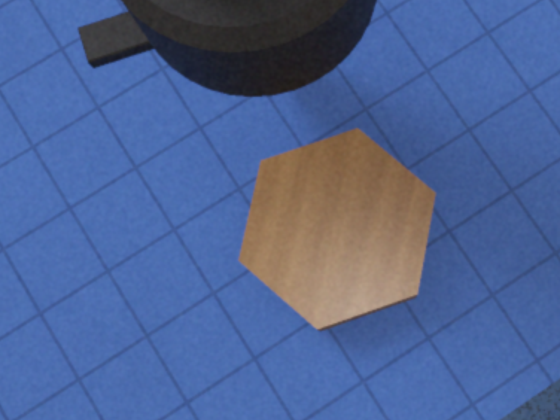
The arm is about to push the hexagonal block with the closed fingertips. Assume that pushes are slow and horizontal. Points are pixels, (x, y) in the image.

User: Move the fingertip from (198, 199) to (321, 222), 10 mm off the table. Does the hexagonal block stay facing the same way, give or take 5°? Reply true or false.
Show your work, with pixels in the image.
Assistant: In the image, it goes mostly right.
The center of mass is at (338, 229).
The push's line passes through the center of mass.
Pushing right, through the center of mass, slides it with almost no turn.
Answer: true
